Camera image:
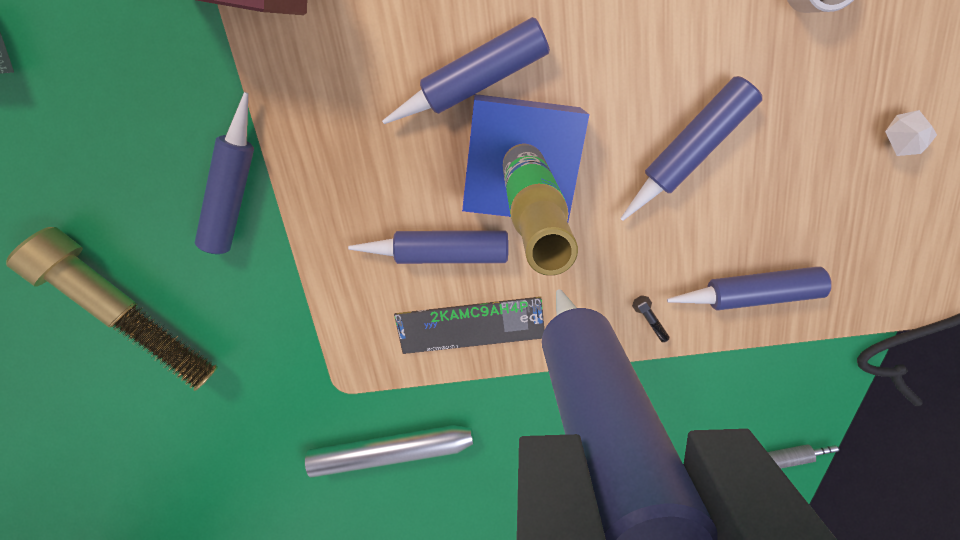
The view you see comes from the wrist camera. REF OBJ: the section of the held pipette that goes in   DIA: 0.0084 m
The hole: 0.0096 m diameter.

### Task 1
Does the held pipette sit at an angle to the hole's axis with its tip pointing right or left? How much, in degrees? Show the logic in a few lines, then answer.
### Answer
Tip at (559, 292)
50 mm back along its center line: (612, 430)
If it were straight, that would be at (601, 430)
The difference has a component of 11.0 px right
At about 6.25 px/mm, that's 11.0 / 6.25 = 1.8 mm
Its back end leans asin(1.8 / 50) = 2° that way, so its tip points left
Answer: left, 2 deg
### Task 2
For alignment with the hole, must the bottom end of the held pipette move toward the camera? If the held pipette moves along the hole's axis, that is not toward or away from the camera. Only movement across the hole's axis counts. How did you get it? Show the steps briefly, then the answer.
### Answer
Tip at (559, 292), hole at (551, 252)
Gap along the axis ≈ 3.4 mm
Pushed straight in, it lands at (557, 286)
Its miss has a component of 34.1 px away from the camera
Scale that way ≈ 3.64 px/mm
Offset = 34.1 / 3.64 = 9.4 mm
Answer: yes
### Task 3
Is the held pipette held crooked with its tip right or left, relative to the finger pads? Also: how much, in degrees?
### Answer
left, 2 deg
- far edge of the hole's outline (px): (557, 269)
